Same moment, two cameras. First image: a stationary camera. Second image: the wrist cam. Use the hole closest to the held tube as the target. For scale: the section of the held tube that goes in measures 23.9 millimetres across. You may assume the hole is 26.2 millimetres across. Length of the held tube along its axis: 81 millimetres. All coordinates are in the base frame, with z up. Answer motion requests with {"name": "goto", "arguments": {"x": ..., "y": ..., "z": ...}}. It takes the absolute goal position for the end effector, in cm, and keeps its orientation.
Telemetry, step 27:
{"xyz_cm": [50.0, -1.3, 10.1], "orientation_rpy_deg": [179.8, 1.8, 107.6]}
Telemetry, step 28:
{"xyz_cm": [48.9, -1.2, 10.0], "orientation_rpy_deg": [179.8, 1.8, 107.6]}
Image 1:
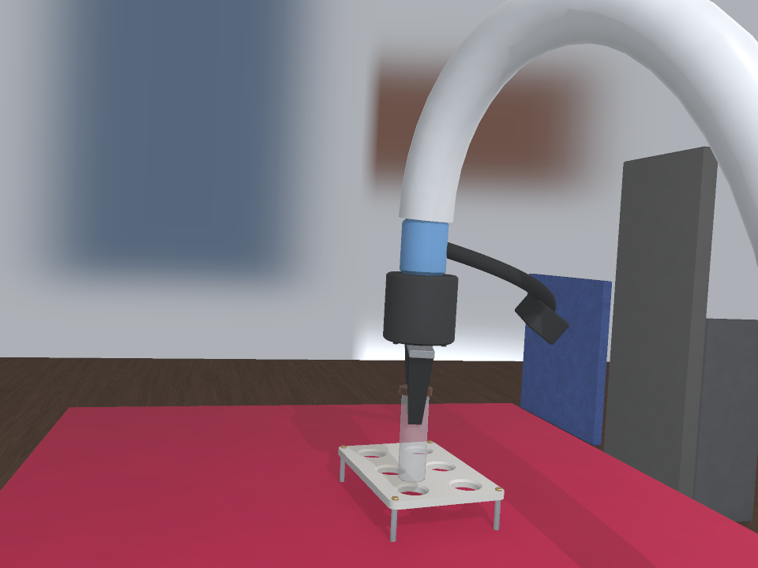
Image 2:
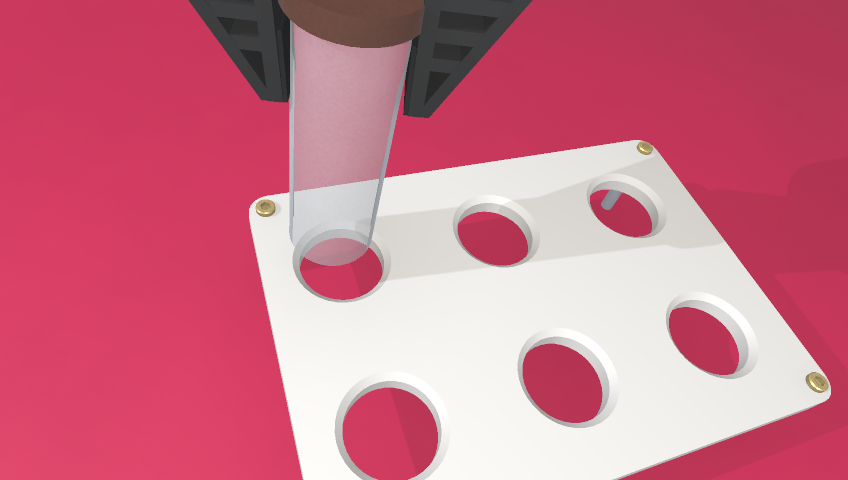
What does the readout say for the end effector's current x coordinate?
48.9

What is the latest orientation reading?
[179.8, 1.8, 107.6]

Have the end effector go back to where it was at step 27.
{"name": "goto", "arguments": {"x": 50.0, "y": -1.3, "z": 10.1}}
